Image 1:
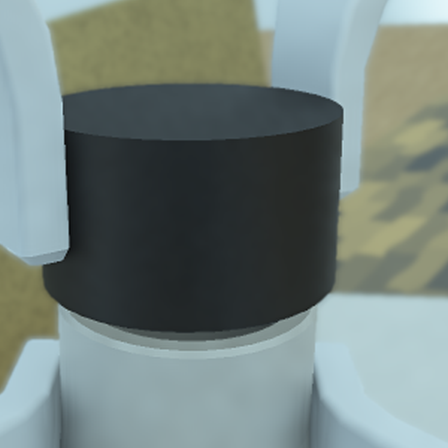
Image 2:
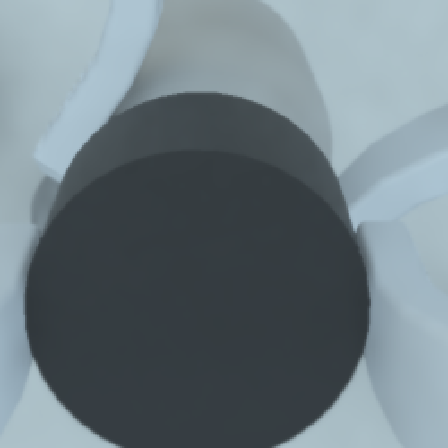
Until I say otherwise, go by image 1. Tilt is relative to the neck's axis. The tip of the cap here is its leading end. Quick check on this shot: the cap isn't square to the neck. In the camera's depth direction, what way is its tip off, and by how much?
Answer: Toward the camera, 2.7°
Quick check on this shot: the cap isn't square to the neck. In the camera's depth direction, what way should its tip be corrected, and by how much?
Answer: Away from the camera, 2.7°
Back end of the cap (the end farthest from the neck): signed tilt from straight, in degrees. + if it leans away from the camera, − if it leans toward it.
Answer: 2.7°
